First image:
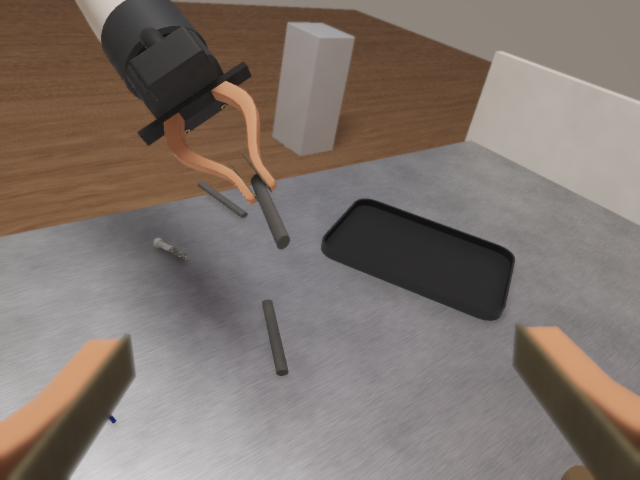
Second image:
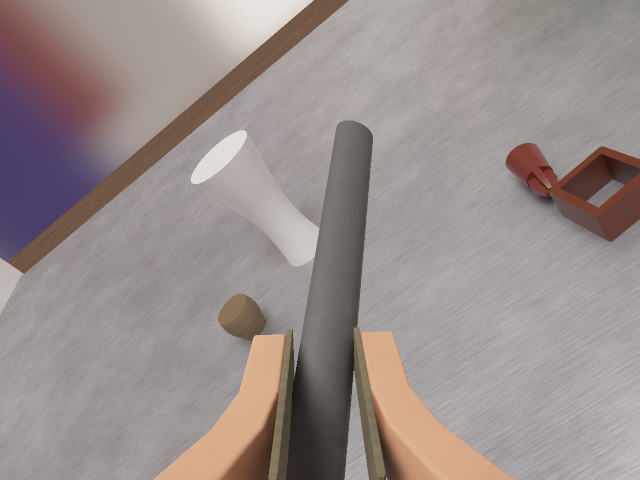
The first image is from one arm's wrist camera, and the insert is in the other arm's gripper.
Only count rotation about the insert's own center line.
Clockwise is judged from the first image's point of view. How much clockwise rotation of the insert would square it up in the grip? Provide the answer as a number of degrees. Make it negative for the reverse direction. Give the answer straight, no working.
31
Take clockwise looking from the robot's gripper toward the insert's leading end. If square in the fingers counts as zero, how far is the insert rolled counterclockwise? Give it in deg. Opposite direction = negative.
-31
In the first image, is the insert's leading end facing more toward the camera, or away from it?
Toward
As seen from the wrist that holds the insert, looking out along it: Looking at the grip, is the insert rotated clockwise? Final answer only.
Yes
